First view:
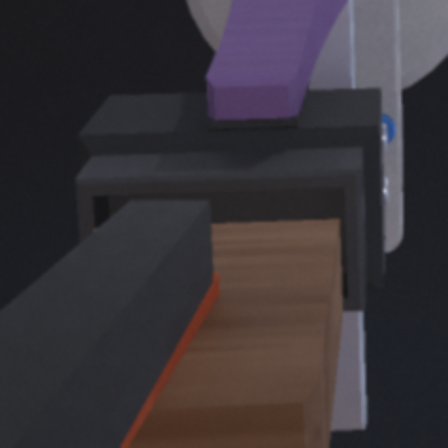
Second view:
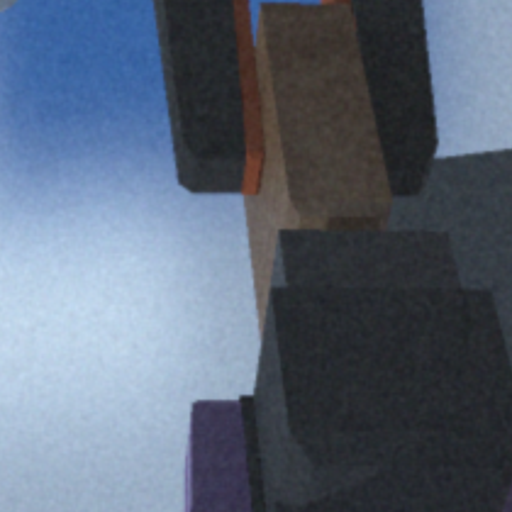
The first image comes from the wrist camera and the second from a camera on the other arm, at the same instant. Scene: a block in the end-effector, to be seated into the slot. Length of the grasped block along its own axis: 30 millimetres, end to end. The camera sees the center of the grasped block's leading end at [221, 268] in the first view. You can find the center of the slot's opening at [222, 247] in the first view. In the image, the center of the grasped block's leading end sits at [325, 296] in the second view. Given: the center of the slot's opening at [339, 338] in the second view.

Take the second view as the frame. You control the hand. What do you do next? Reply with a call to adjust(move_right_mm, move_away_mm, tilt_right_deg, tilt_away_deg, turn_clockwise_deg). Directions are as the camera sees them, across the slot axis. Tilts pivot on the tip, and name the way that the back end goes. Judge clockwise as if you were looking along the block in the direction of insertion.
adjust(0.5, -0.6, 0, 0, 0)

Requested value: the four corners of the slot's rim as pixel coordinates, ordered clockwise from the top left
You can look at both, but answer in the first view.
[92, 195], [344, 186], [348, 298], [99, 308]

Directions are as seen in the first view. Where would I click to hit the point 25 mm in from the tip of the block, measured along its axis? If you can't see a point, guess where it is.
[170, 417]

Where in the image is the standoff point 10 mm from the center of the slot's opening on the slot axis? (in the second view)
[325, 256]

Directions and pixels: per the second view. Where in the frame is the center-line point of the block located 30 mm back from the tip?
[291, 85]

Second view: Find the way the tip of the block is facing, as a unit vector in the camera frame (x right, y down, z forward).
[-0.01, 0.74, -0.67]

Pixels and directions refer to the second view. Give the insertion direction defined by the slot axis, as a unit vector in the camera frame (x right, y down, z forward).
[-0.01, 0.74, -0.68]

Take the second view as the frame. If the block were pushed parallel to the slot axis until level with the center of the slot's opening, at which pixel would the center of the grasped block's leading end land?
[333, 344]

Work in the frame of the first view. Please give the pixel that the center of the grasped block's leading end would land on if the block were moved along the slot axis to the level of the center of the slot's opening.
[230, 243]

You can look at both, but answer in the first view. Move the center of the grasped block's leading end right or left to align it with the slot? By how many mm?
left, 0.6 mm

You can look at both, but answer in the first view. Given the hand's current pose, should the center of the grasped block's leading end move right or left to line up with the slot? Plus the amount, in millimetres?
left, 0.6 mm

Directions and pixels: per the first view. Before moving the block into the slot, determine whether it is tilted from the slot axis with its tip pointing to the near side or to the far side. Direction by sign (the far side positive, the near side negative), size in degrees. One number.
0.0
